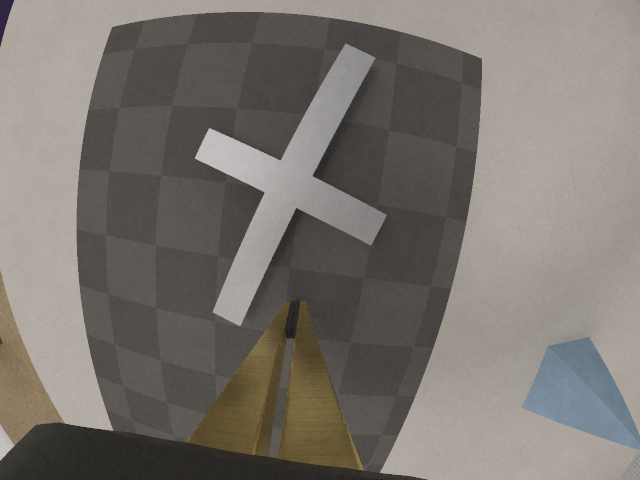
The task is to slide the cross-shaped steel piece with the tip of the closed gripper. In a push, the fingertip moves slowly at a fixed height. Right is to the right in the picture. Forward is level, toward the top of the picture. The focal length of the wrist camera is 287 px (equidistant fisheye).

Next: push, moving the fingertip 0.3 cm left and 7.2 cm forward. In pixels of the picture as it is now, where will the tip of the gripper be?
[287, 151]

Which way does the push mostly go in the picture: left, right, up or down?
up

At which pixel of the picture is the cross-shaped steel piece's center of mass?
[289, 184]

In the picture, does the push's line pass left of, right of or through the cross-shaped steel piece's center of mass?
Through it

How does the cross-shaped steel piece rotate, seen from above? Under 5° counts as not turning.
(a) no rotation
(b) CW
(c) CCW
a
